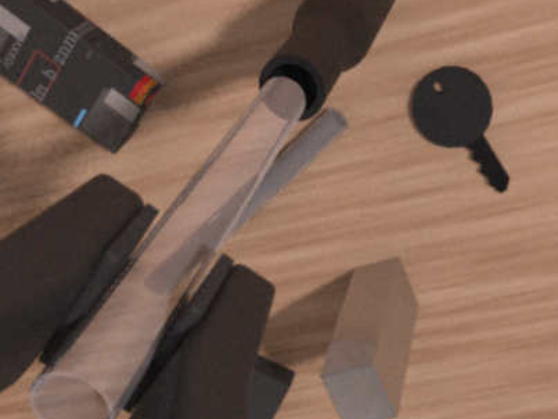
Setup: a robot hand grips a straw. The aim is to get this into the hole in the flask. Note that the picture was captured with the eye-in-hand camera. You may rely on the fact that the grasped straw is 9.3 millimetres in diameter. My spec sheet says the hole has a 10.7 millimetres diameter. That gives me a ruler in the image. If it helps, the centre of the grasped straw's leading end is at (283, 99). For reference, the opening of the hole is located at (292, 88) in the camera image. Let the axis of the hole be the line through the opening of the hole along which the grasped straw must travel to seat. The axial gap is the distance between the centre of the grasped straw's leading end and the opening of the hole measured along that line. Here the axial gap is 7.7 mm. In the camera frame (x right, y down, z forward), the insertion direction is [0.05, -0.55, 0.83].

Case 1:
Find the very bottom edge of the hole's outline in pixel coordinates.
(294, 113)
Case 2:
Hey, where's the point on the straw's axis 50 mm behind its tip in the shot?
(213, 201)
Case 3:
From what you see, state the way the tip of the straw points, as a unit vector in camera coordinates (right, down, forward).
[0.05, -0.56, 0.83]
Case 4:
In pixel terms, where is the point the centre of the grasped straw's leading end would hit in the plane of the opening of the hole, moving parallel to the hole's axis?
(291, 87)
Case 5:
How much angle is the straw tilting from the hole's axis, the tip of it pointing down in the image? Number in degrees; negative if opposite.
0
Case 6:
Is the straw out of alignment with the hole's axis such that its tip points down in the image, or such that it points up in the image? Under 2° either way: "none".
none
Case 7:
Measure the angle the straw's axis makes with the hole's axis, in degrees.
0°
